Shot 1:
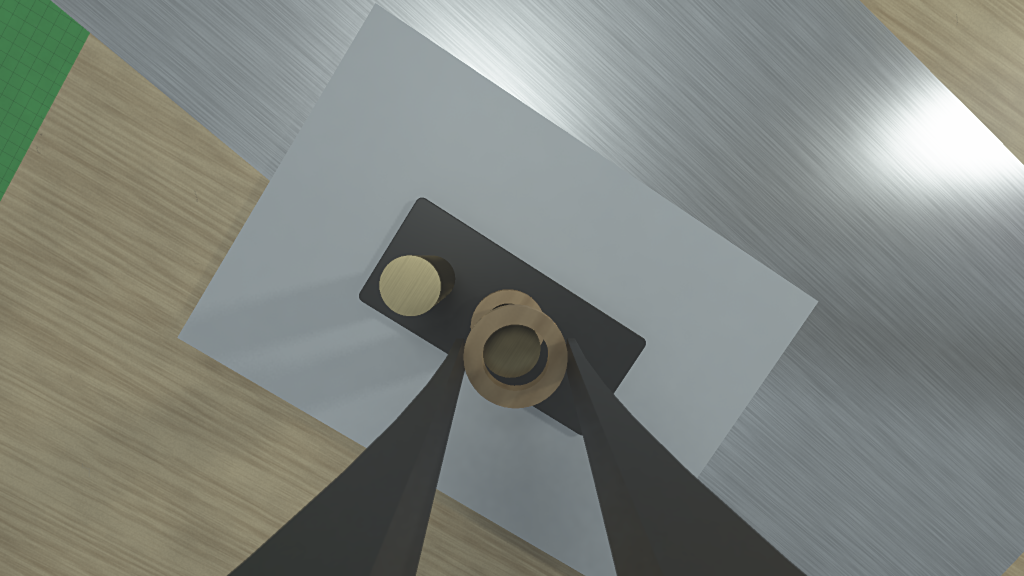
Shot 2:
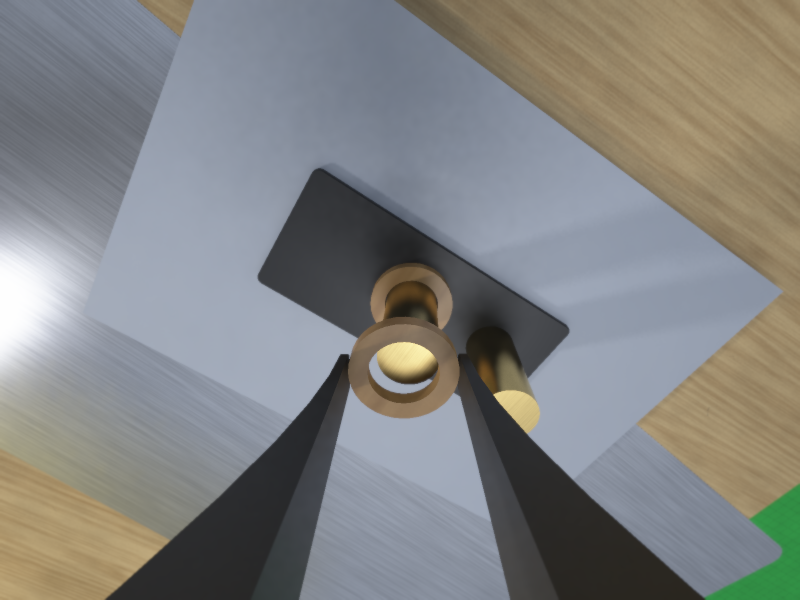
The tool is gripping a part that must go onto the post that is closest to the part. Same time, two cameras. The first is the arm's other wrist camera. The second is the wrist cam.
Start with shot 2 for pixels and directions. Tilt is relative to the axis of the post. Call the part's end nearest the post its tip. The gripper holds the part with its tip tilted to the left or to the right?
The tip is tilted to the left.
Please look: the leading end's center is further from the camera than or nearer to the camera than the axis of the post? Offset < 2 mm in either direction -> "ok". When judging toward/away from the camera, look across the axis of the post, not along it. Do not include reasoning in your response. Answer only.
ok
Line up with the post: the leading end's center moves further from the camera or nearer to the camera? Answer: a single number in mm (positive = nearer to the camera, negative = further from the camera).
-1
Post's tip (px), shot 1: (510, 348)
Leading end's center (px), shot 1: (515, 353)
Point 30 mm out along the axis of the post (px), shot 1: (514, 377)
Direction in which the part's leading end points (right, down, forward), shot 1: [0.01, -0.08, 1.00]
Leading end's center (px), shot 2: (403, 364)
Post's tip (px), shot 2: (408, 358)
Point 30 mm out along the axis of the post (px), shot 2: (405, 426)
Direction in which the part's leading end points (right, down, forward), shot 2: [0.01, -0.41, 0.91]
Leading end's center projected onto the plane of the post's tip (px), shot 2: (404, 356)
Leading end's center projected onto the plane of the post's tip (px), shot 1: (514, 350)
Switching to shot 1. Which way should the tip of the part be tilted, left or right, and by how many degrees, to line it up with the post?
Left, 2 degrees
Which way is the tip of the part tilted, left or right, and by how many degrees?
Right, 2 degrees
